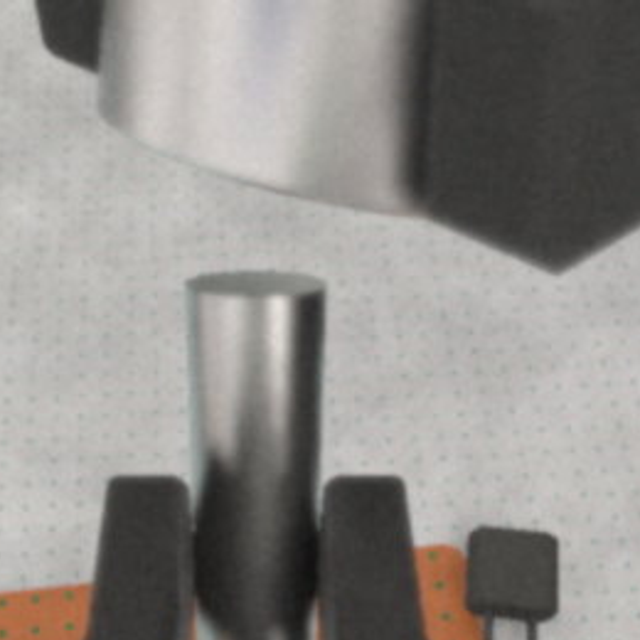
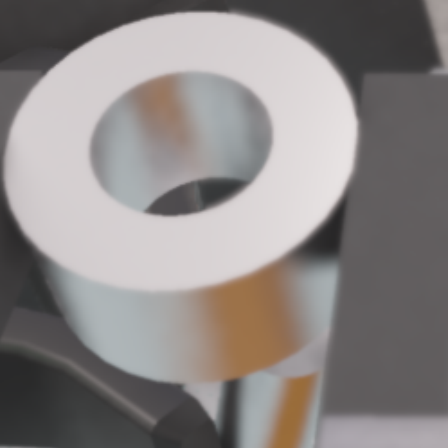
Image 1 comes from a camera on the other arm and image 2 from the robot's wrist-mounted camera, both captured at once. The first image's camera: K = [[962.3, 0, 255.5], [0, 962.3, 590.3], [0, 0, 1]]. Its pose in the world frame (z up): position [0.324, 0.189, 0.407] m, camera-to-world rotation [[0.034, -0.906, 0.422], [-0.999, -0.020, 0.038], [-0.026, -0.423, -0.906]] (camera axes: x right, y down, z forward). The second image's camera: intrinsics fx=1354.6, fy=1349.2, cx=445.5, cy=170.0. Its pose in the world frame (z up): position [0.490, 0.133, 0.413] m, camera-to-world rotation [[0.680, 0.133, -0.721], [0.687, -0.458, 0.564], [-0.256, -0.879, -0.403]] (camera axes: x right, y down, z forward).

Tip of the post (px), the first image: (256, 283)
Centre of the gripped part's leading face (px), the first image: (319, 151)
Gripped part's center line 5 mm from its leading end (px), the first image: (336, 71)
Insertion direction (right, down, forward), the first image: [0.00, 0.88, 0.47]
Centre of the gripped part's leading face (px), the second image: (210, 244)
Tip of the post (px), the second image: (286, 328)
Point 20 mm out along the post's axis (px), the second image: (312, 213)
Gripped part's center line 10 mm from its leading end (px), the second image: (193, 184)
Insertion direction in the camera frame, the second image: [-0.21, 0.62, 0.76]
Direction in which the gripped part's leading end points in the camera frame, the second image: [0.01, 0.59, 0.81]
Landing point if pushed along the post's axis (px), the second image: (202, 301)
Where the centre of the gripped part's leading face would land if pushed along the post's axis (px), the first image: (315, 303)

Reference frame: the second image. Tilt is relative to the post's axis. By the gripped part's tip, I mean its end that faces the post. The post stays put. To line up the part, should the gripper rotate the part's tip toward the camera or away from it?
Rotate the tip 4° toward the camera.

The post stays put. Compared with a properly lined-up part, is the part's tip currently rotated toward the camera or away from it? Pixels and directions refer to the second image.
The tip is rotated 4° away from the camera.

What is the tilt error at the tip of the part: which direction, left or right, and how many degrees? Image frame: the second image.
Right, 12°

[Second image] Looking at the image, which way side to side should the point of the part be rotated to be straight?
Left

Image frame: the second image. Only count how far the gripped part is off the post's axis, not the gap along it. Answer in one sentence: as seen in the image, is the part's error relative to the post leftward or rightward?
Its error is leftward.

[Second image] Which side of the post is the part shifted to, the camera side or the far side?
The far side, 1.6 mm.

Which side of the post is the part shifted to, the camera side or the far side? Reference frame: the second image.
The far side, 1.6 mm.
